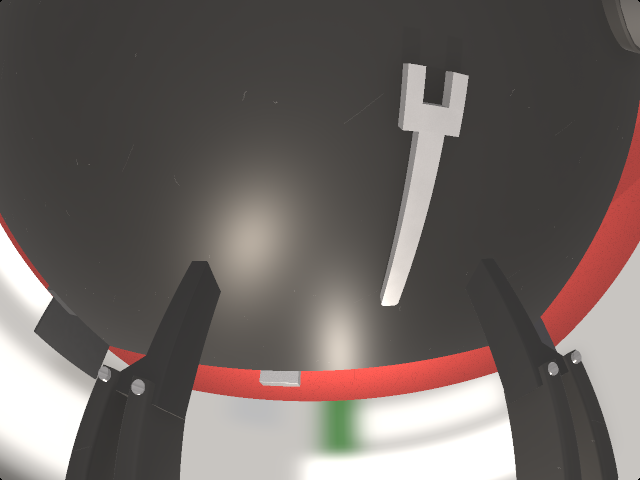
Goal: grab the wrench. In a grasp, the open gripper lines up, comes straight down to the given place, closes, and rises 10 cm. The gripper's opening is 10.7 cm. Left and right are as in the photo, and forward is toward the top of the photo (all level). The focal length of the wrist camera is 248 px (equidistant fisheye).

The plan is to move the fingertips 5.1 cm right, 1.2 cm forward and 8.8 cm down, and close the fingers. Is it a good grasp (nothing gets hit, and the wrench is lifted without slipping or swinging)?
Yes.

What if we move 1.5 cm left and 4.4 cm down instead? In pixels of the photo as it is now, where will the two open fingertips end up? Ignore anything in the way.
[215, 215] and [414, 214]

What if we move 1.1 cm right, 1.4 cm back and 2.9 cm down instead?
[259, 255] and [458, 253]

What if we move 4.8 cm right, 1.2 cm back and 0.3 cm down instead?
[334, 294] and [527, 281]

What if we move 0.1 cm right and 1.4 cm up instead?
[206, 306] and [487, 300]

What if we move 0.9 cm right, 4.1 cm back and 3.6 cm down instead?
[265, 279] and [436, 277]

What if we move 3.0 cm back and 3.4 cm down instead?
[247, 269] and [430, 267]

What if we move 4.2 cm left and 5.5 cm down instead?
[182, 206] and [362, 202]

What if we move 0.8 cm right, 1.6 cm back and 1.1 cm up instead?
[237, 323] and [481, 314]
